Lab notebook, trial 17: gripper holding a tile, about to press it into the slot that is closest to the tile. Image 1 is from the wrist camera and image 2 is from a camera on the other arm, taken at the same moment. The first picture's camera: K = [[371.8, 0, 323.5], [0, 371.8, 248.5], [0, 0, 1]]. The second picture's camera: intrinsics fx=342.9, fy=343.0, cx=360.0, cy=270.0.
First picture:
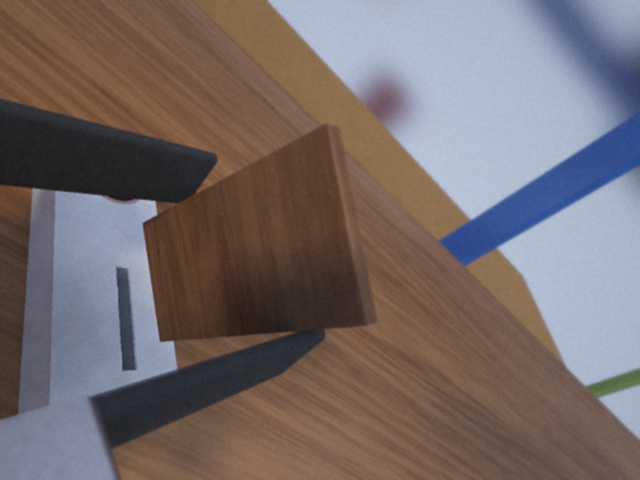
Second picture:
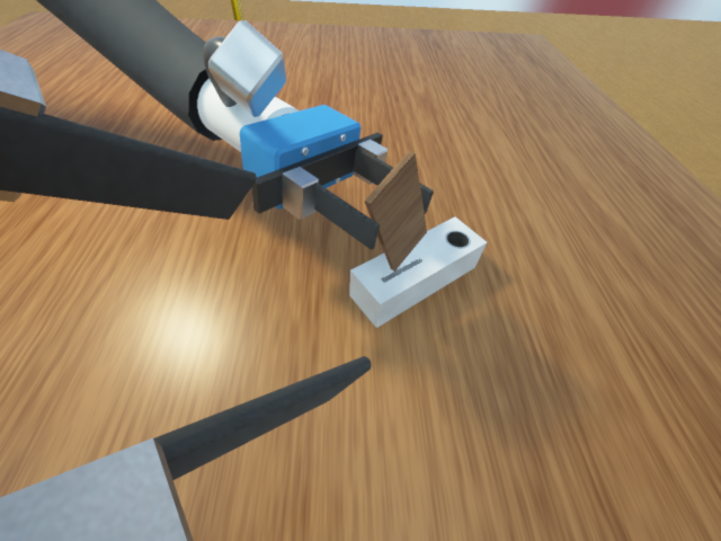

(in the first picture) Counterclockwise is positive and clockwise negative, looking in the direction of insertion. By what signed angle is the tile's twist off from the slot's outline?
+12.5°
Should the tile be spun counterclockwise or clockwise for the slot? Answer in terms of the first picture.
Clockwise
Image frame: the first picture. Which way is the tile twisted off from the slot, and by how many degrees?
Counterclockwise, 12.5°
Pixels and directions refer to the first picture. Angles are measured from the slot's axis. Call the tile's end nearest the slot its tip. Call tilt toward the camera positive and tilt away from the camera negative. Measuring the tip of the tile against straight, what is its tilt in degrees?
-16.2°
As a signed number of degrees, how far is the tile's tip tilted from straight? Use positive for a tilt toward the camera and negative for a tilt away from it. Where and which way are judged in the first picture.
-16.2°
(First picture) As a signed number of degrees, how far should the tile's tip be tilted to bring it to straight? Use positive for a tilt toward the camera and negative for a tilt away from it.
+16.2°
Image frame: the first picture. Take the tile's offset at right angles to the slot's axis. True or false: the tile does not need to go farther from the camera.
True
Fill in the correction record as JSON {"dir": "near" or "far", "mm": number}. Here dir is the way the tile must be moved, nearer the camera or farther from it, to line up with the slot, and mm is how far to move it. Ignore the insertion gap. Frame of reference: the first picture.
{"dir": "near", "mm": 1.8}
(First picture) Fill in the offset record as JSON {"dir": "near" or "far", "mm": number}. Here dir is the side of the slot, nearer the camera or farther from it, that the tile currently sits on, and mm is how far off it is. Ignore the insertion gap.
{"dir": "far", "mm": 1.8}
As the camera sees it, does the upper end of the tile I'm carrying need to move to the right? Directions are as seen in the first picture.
No
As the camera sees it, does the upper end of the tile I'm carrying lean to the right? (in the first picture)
Yes
